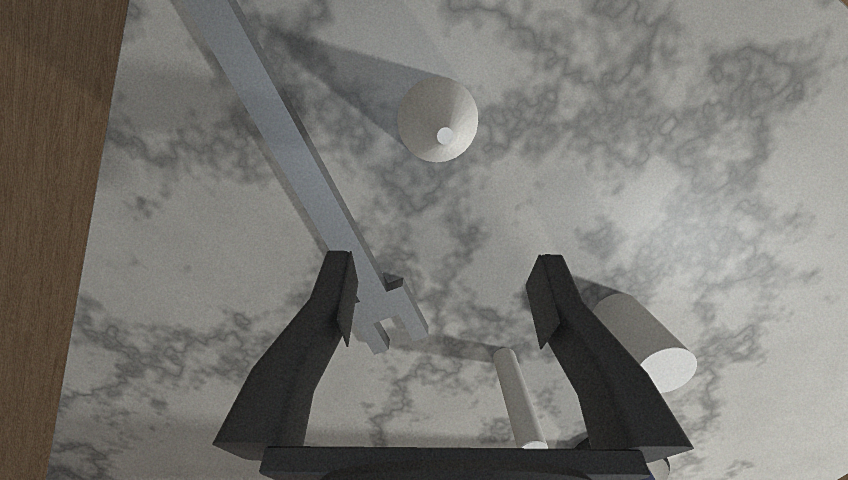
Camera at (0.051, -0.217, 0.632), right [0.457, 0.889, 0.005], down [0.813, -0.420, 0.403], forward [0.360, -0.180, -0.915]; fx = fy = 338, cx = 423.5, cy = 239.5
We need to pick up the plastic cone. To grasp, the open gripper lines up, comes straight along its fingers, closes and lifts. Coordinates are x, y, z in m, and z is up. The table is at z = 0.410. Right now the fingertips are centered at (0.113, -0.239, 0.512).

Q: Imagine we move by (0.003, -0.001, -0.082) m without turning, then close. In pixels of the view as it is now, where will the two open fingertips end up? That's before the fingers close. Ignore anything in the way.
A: (380, 209) and (493, 211)

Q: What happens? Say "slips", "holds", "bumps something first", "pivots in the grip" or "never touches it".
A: never touches it

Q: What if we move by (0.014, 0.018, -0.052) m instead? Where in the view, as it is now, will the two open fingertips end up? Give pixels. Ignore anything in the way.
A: (414, 228) and (542, 231)

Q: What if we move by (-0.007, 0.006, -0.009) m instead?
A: (362, 238) and (532, 241)

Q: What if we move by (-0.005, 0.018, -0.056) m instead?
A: (397, 197) and (528, 200)

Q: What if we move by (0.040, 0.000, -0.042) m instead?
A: (407, 288) and (533, 290)
